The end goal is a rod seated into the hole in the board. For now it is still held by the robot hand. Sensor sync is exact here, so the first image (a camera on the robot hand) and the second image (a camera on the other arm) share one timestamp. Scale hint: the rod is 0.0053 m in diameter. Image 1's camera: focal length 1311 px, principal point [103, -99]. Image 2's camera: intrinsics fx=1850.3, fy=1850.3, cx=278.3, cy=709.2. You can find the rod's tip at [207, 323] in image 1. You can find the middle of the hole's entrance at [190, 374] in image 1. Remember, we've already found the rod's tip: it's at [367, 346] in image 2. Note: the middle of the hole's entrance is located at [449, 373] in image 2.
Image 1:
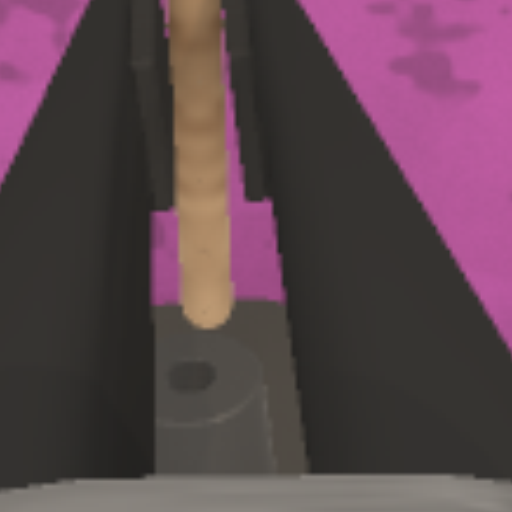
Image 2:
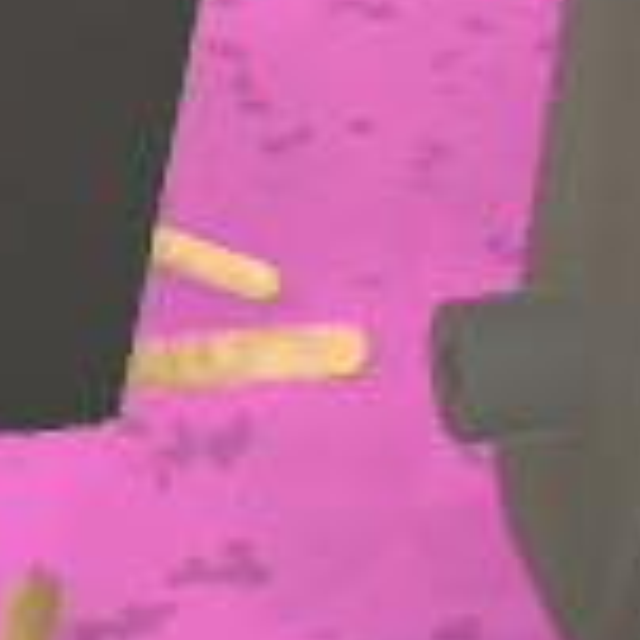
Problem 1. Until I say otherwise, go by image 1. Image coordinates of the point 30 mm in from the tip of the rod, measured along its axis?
[196, 67]
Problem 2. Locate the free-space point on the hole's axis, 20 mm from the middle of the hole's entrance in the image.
[167, 218]
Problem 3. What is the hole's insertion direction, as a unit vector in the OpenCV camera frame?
[0.14, 0.94, 0.31]
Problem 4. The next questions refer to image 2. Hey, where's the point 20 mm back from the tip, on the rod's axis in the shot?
[179, 360]
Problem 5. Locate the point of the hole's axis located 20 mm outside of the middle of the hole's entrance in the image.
[268, 397]
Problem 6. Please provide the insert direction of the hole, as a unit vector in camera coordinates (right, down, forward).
[0.97, -0.16, 0.18]
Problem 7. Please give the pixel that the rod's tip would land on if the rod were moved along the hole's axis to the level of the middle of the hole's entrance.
[444, 336]
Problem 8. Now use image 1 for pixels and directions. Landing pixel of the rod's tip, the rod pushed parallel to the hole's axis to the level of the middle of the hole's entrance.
[216, 389]
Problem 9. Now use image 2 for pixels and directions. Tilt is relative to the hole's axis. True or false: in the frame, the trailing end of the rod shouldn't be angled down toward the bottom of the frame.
False
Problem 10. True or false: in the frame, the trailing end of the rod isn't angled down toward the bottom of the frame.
True
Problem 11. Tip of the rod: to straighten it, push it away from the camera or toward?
Away
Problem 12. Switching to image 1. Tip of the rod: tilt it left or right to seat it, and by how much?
Right by 5°
